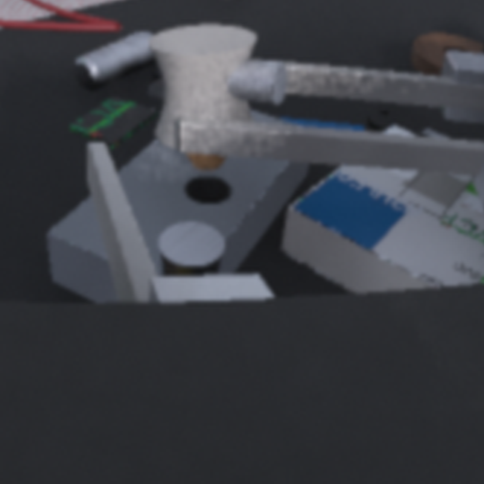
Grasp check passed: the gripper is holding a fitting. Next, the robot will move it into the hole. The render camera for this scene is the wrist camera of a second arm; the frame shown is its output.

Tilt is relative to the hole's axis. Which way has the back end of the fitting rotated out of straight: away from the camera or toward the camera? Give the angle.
Away from the camera, 8°

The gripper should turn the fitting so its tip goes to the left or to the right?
So the tip goes to the left.
